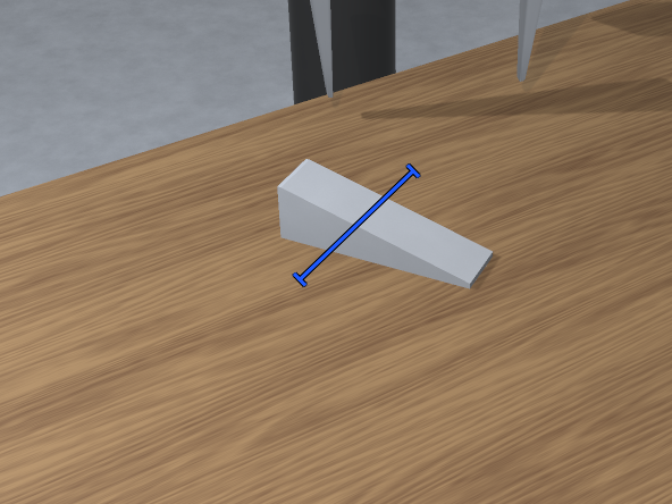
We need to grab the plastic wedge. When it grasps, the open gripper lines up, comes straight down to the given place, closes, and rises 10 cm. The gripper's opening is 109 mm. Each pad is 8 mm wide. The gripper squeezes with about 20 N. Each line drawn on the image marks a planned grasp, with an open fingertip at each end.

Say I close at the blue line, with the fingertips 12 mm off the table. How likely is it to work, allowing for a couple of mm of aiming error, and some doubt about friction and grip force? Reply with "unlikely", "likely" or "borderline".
likely
